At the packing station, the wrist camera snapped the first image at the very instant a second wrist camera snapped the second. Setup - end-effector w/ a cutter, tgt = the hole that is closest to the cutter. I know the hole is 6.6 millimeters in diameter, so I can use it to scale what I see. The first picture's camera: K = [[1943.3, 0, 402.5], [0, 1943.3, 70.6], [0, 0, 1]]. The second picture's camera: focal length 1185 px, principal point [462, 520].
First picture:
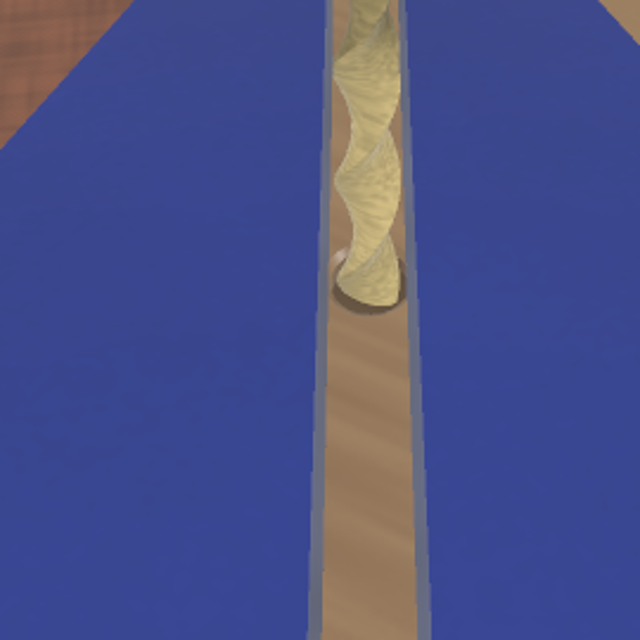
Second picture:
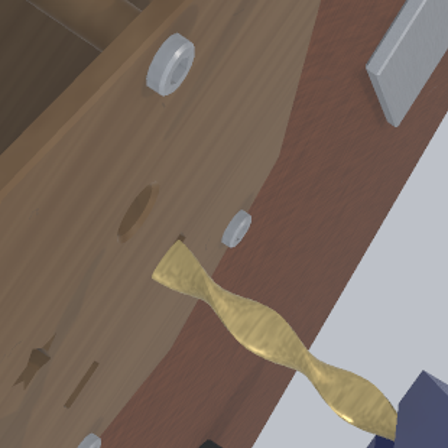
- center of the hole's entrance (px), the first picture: [370, 277]
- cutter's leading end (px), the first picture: [367, 291]
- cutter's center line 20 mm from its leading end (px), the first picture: [366, 125]
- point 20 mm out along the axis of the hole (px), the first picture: [358, 115]
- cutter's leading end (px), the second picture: [165, 258]
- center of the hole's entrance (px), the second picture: [138, 212]
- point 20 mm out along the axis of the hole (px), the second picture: [296, 319]
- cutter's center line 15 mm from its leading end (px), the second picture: [284, 347]
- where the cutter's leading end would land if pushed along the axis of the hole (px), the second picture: [113, 223]
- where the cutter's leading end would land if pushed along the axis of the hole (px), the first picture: [371, 338]

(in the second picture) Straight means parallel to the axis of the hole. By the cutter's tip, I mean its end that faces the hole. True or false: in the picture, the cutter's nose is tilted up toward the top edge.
True

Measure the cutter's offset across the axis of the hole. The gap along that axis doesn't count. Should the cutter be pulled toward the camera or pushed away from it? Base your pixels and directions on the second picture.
pushed

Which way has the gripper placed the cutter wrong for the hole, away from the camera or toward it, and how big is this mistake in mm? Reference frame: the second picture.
Toward the camera, 5 mm.

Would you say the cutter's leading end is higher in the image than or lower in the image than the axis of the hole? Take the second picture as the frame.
lower

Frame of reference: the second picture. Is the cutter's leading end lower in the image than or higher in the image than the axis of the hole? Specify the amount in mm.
lower, 2 mm

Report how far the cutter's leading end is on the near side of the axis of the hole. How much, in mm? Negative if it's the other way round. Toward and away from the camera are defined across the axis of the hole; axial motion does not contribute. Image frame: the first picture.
+6

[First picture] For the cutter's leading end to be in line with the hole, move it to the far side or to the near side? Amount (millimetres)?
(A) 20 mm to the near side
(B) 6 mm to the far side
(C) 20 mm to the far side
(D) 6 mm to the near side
B
